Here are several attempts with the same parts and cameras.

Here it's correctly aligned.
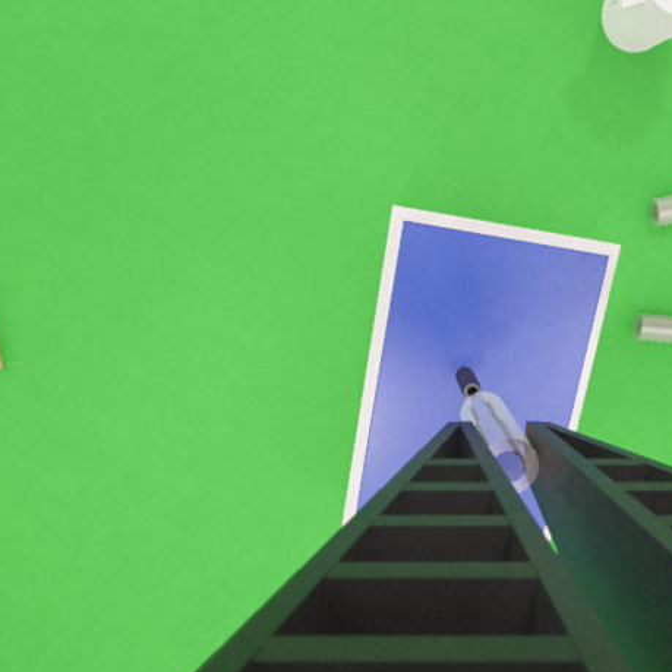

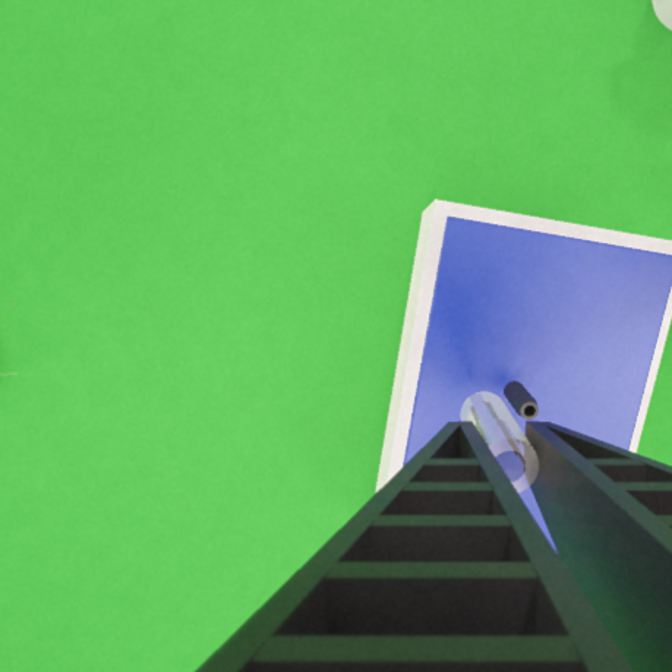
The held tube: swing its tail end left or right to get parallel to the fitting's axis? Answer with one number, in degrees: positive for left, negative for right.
0

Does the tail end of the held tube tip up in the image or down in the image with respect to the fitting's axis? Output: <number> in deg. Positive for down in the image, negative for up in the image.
0

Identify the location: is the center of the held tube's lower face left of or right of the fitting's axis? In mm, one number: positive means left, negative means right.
+9.6
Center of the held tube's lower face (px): x=483, y=413
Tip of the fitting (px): x=529, y=411
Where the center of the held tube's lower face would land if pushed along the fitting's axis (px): x=482, y=412

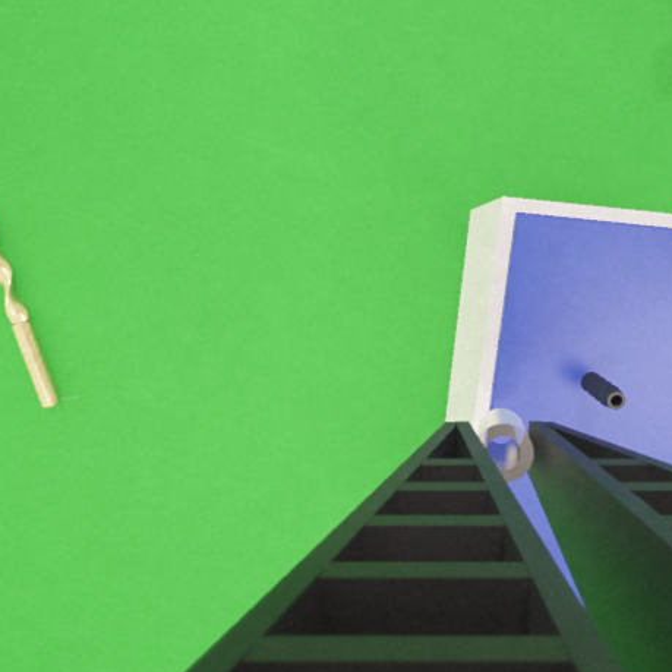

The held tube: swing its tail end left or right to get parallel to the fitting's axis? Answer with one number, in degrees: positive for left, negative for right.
-8

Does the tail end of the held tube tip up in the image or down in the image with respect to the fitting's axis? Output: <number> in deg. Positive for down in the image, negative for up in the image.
-10

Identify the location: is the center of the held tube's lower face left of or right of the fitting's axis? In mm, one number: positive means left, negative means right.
+23.6
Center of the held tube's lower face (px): x=501, y=430
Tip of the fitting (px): x=616, y=400
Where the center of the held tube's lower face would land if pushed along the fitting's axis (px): x=499, y=428

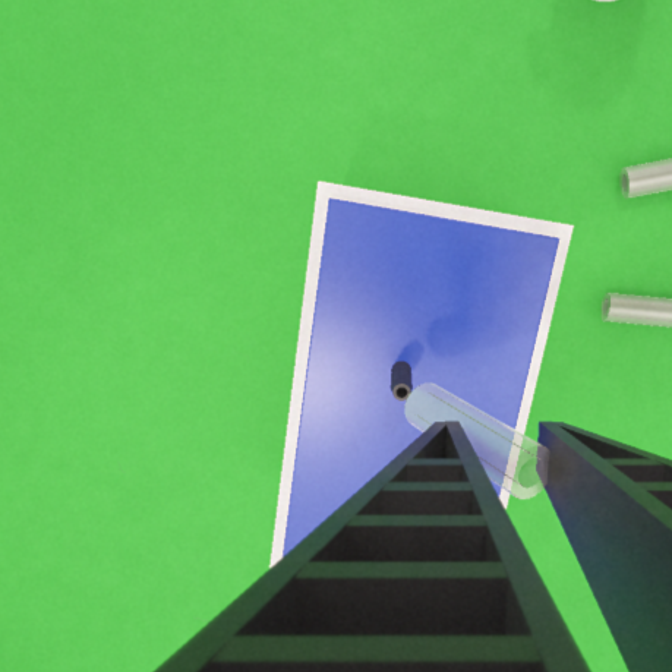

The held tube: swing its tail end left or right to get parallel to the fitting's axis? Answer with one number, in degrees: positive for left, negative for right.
+29

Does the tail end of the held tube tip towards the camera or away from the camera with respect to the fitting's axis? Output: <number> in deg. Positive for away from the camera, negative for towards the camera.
+7

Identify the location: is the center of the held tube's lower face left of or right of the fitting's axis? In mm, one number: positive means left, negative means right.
-4.3
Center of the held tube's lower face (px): x=424, y=404
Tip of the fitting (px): x=401, y=392
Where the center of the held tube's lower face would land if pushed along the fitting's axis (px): x=422, y=392
